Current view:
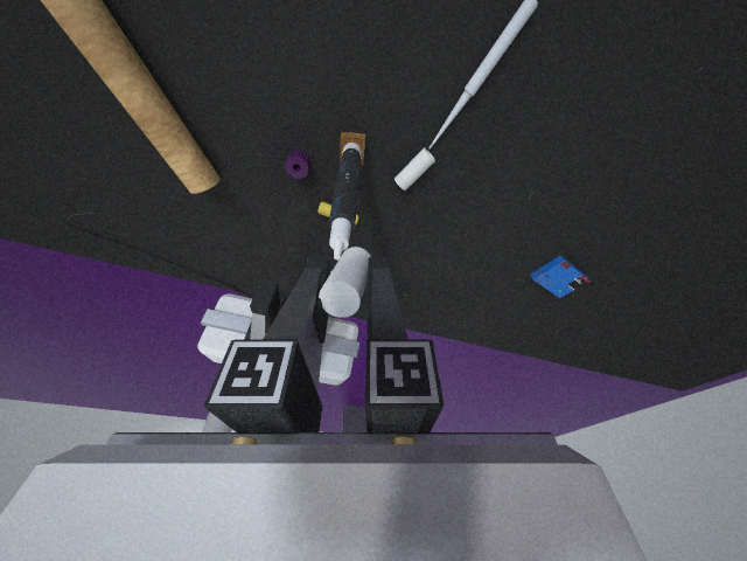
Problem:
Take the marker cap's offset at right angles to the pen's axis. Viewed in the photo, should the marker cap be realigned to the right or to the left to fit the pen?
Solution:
Left
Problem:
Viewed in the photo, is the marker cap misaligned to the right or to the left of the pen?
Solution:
Right
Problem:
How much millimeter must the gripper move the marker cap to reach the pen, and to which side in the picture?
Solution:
9.7 mm to the left
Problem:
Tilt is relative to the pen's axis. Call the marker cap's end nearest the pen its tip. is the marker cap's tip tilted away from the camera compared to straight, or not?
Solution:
yes
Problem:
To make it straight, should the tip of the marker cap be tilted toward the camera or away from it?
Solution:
The tip should be tilted 18° toward the camera.
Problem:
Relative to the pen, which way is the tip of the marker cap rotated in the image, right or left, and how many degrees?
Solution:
Right, 9 degrees
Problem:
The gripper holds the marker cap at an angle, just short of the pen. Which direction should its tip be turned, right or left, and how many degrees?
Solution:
Left, 9 degrees
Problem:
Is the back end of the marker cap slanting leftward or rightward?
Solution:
It slants leftward.
